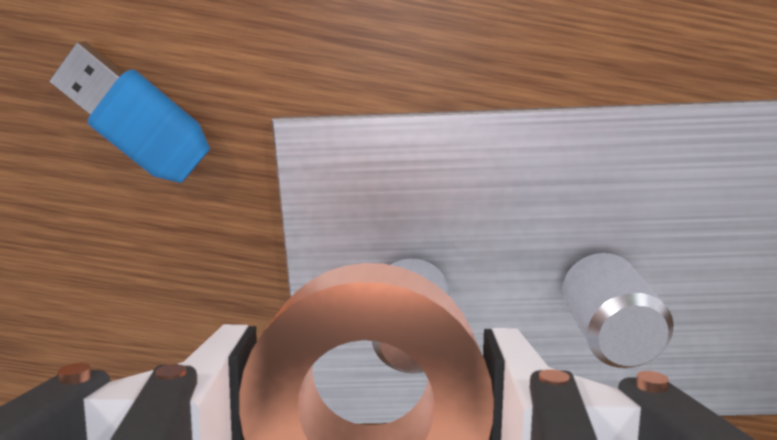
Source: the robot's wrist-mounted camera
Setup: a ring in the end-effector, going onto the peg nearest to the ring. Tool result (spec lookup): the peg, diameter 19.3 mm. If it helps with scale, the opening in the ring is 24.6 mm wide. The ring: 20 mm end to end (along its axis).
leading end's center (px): (370, 369)
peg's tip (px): (413, 341)
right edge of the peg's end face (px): (447, 342)
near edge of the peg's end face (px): (414, 311)
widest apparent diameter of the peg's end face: 68 px
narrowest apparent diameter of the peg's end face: 59 px
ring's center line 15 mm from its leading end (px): (367, 396)
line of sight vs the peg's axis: 31.0°
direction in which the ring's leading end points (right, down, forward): [0.01, -0.10, 0.99]
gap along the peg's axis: 9 mm
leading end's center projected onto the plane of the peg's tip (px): (372, 345)

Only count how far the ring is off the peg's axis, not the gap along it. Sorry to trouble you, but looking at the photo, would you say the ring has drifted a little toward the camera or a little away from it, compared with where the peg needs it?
away

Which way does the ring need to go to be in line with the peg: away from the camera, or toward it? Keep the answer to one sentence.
It needs to go toward the camera.

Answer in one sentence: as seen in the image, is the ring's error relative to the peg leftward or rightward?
Its error is leftward.

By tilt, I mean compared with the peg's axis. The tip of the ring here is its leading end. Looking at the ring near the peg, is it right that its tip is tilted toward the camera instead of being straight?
No

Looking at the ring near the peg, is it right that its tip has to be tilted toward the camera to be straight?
Yes
